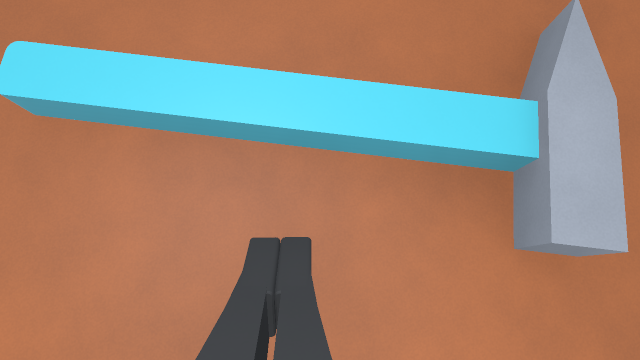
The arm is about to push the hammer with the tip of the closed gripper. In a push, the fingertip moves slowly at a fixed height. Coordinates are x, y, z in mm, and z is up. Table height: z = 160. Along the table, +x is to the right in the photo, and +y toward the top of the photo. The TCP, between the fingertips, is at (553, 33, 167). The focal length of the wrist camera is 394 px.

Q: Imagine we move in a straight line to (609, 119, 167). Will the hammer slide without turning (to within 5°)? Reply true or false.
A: false

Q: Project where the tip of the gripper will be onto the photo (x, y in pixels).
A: (432, 32)

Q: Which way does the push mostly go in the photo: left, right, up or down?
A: up
